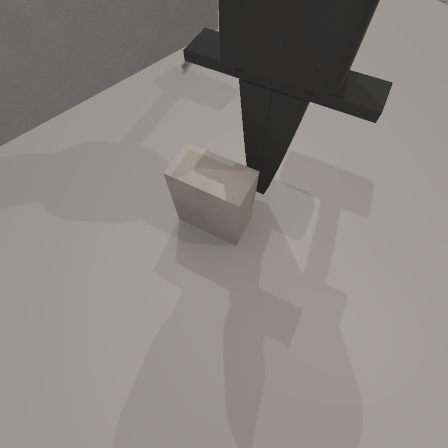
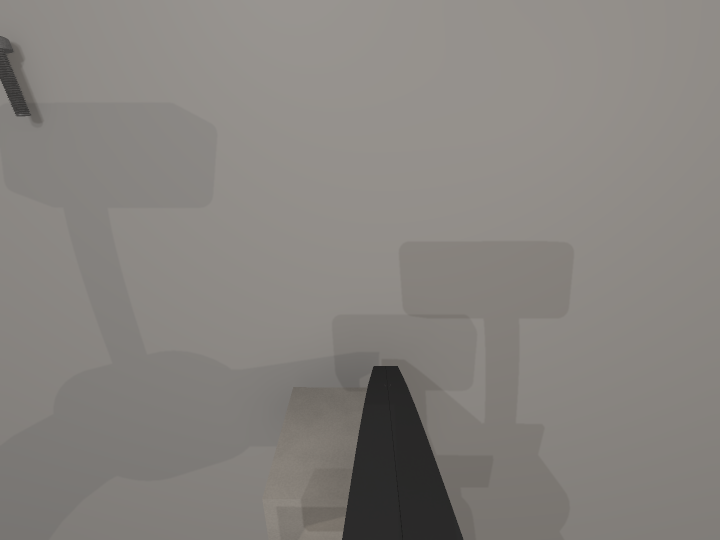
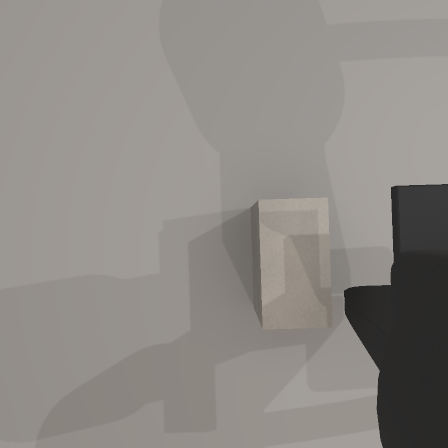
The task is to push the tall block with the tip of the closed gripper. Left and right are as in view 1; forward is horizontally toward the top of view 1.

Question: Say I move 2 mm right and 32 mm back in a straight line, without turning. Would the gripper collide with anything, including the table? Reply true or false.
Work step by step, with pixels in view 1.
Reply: Path of the gripper's tip: (259, 188) to (263, 223)
Height above the table: 14 mm to 14 mm
After 16 mm, a finger hits the tall block at (259, 172).
Answer: true
